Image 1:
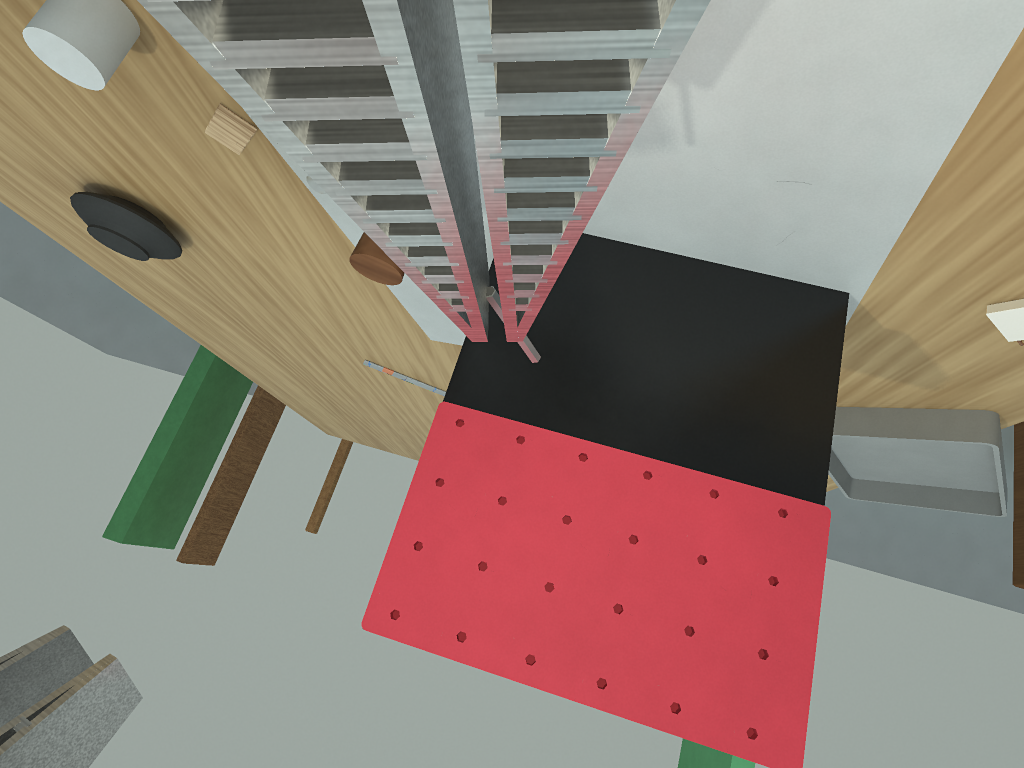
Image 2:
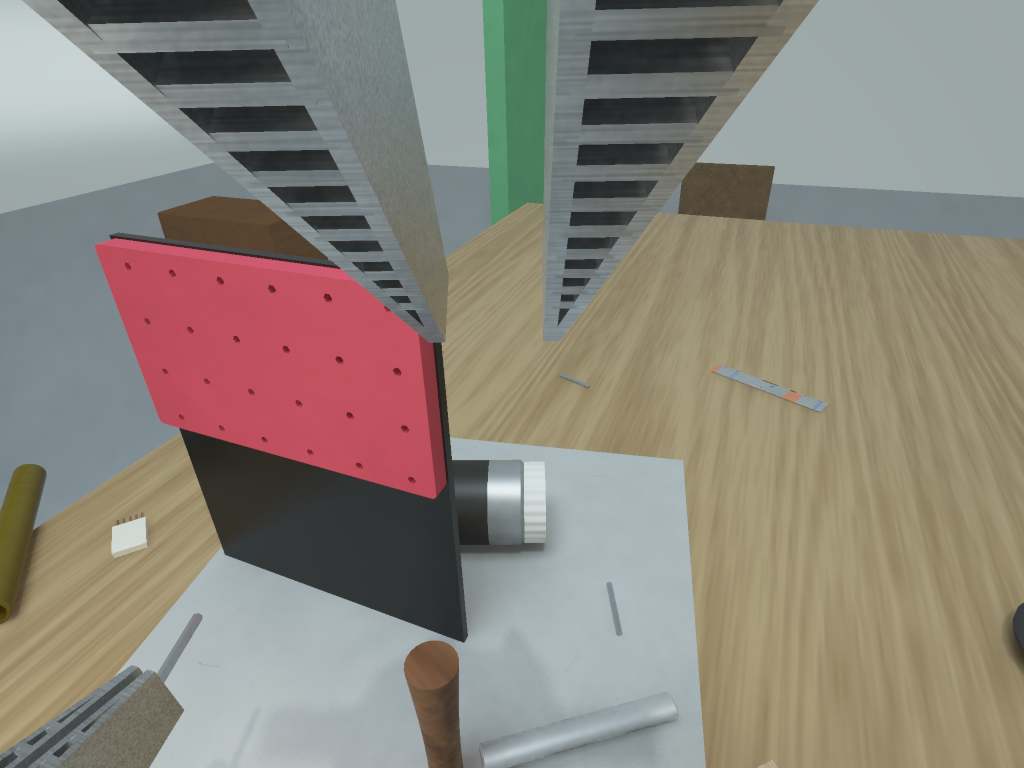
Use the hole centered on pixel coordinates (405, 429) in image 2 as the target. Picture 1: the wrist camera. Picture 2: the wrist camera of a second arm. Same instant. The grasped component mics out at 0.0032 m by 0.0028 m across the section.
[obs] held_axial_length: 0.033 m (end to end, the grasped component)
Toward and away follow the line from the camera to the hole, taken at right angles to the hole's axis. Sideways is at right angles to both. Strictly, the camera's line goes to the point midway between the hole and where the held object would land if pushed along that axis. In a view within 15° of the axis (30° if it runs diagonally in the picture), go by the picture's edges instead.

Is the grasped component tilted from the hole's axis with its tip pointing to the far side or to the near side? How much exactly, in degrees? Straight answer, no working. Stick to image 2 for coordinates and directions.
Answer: far side, 13°
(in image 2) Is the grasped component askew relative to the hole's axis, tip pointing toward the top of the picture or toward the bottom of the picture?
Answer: up
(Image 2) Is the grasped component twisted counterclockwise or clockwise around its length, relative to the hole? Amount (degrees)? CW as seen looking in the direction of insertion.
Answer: Unclear from this view: somewhere between 0° and 28° counterclockwise. A closer look or another angle would help.
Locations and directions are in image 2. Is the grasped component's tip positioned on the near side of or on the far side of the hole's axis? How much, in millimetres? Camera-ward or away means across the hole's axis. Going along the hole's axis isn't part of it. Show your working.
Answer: Image 2: tip at [198, 615], hole at [405, 429]
Image 1: tip at [535, 358], hole at [439, 482]
Let g be the gap along the axis, d the offset away from image 2's camera, and s the offset downward in image 2
s ≈ -3.9 mm
In image 2 it looks 89.1 mm out along the axis: 0.74 g + 0.68 d + 0.01 s = 89.1
In image 1 it looks 40.7 mm across the axis (right is positive): 0.98 d + 0.22 s = 40.7
Solving: g = 81.5 mm, d = 42.4 mm
Answer: far side, 42.4 mm
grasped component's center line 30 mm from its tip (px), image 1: [493, 297]
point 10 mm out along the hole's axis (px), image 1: [435, 477]
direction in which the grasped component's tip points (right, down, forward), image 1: [0.35, 0.41, 0.84]
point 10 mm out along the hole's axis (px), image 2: [390, 443]
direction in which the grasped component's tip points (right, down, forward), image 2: [0.07, -0.52, 0.85]
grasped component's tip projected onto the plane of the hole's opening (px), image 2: [349, 469]
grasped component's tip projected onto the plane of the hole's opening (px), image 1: [536, 435]
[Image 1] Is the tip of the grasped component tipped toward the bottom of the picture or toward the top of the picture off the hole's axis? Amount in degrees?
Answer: down, 6°
